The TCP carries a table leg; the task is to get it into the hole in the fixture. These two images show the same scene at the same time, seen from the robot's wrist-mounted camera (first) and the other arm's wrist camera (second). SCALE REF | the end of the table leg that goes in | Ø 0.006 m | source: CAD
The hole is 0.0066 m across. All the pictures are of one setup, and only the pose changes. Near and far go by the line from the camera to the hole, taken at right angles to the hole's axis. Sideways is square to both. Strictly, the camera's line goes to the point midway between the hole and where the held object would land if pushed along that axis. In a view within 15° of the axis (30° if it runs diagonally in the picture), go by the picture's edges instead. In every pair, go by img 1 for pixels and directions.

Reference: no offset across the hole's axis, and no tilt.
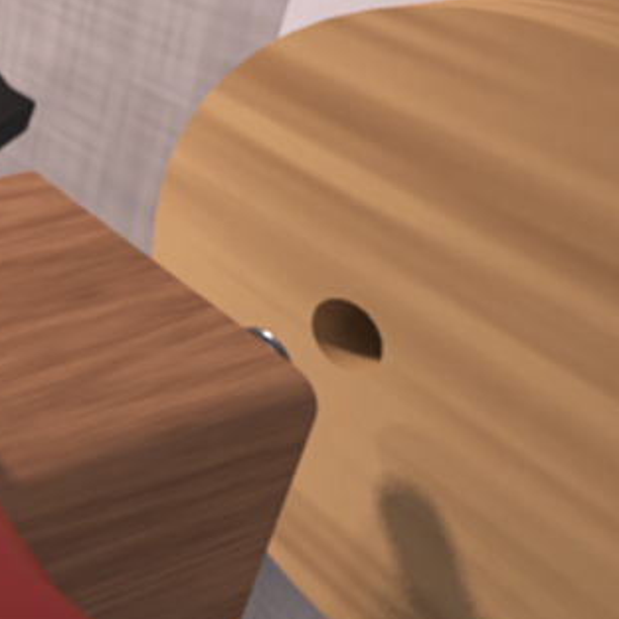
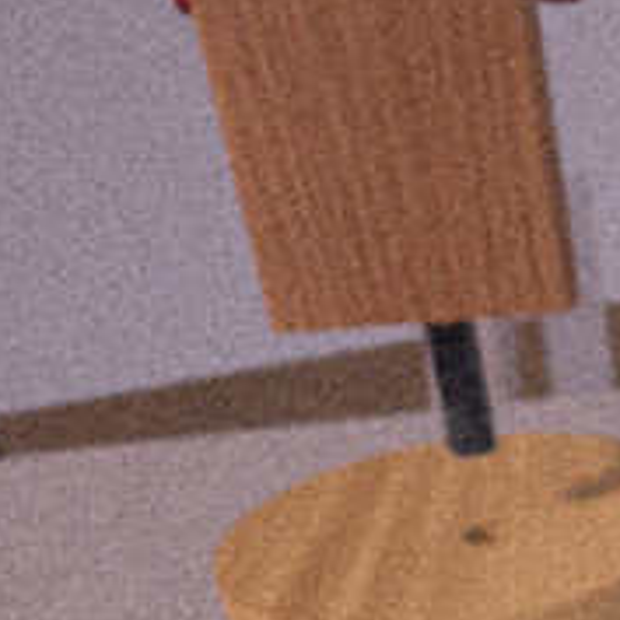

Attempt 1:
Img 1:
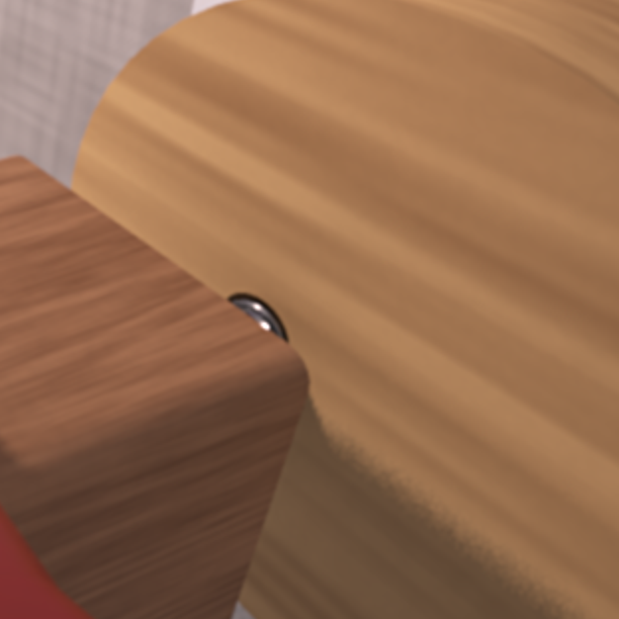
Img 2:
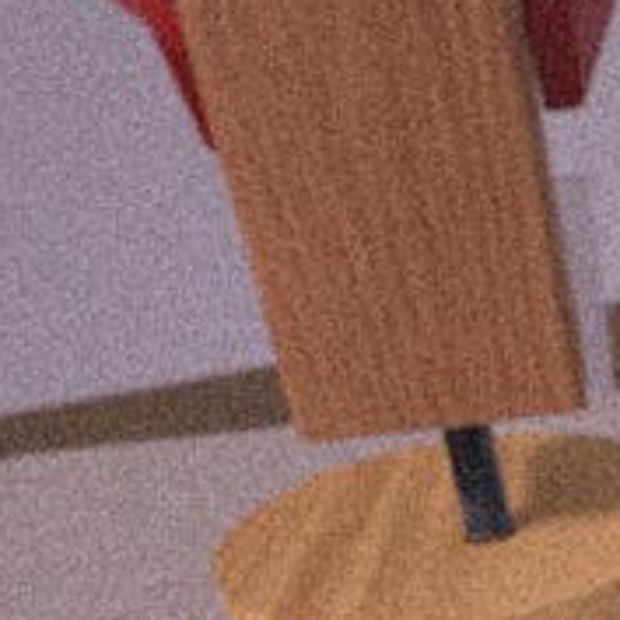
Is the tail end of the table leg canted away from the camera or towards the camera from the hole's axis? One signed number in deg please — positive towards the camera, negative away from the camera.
1
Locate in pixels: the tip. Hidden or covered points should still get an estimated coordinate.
(254, 333)
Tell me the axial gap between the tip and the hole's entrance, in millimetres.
0 mm

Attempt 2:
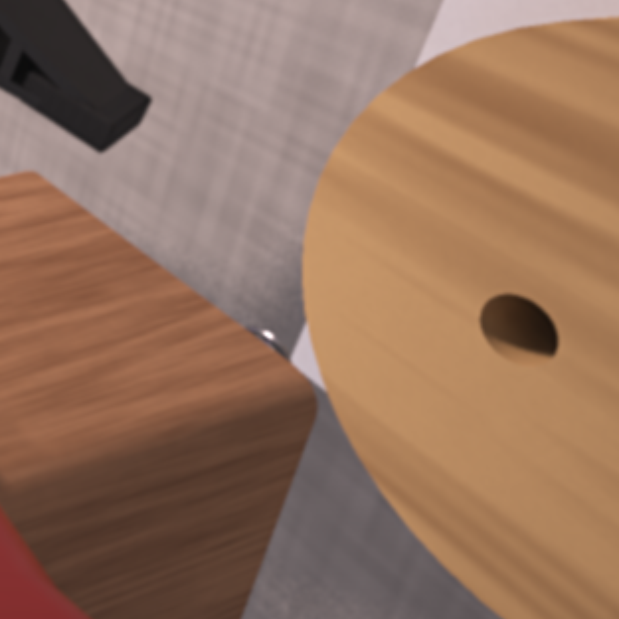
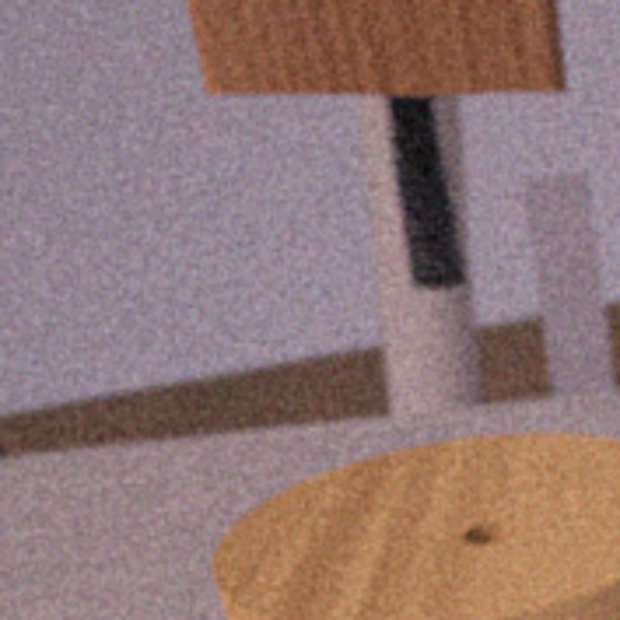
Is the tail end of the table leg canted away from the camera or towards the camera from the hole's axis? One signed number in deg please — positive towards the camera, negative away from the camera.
-2
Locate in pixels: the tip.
(264, 361)
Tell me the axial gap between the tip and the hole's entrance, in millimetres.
30 mm

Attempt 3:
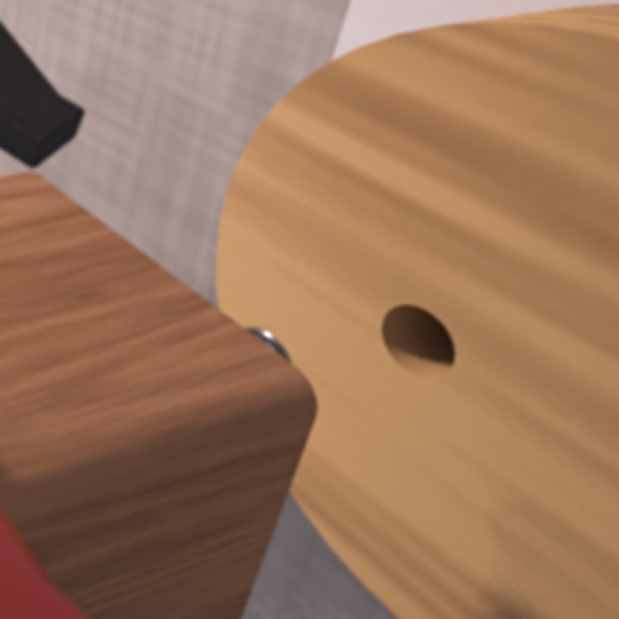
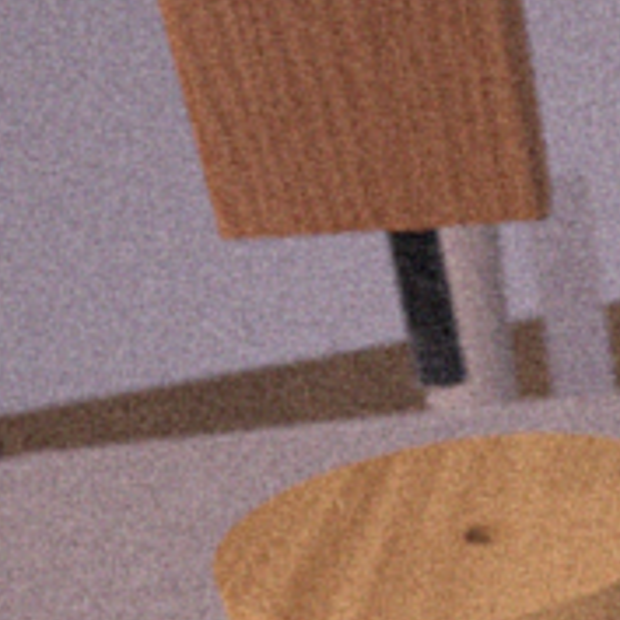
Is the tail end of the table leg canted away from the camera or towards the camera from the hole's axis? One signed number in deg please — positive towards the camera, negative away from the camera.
0
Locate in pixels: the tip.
(264, 361)
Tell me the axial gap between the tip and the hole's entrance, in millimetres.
19 mm

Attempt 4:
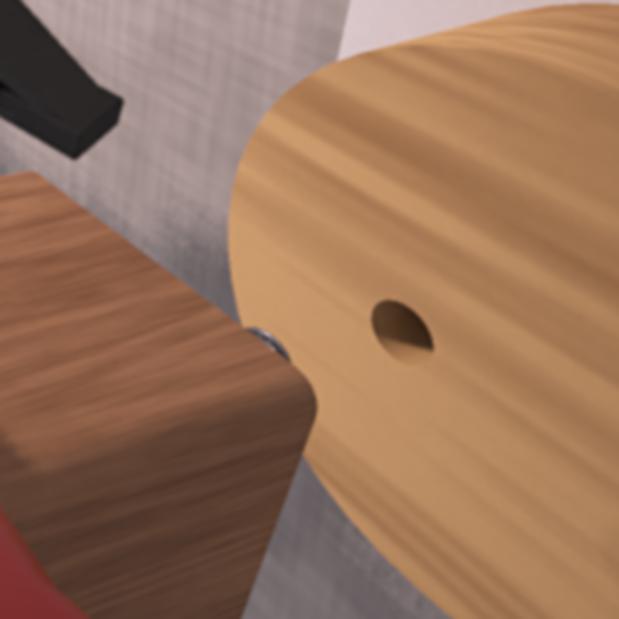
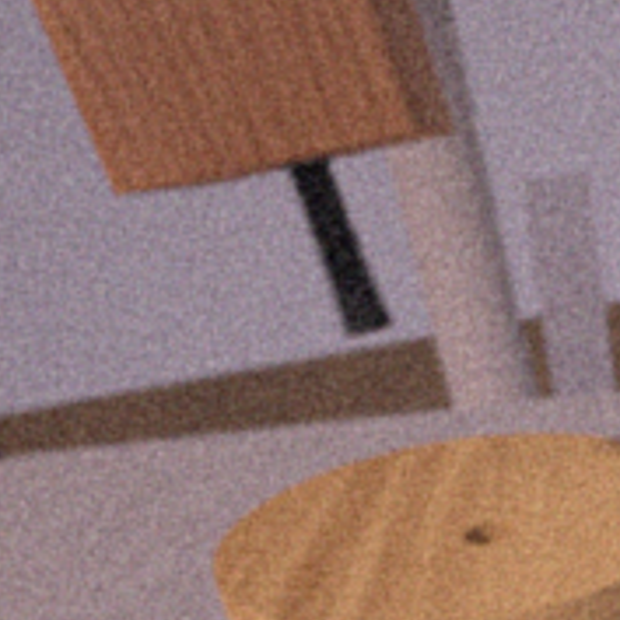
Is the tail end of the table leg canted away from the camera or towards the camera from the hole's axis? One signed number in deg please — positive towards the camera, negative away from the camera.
9
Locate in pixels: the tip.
(264, 361)
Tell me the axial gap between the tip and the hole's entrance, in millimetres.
24 mm

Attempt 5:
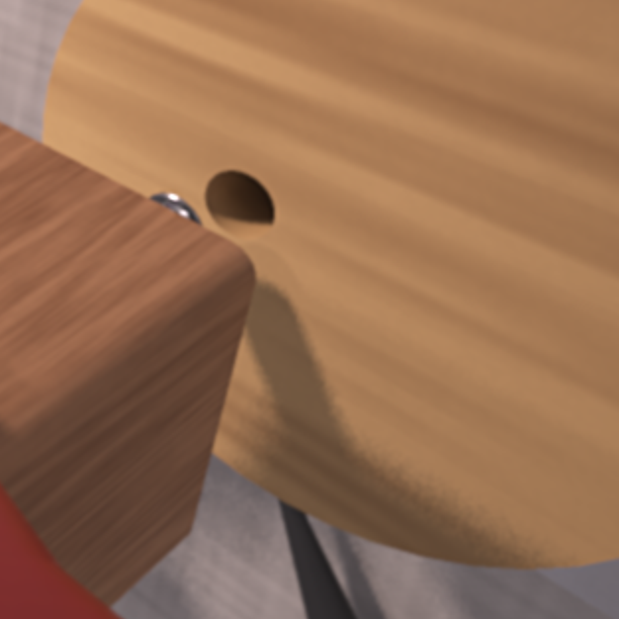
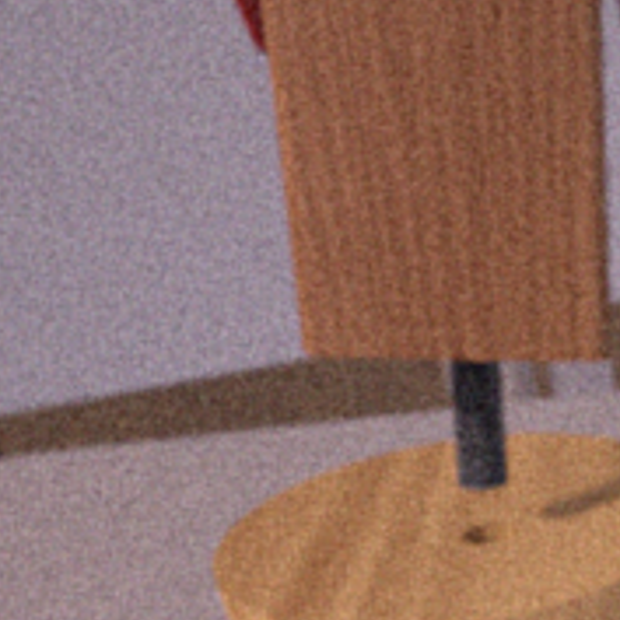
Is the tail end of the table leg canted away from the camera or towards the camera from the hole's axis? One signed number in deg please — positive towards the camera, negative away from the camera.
-5
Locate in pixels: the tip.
(174, 222)
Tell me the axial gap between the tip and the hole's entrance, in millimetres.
7 mm
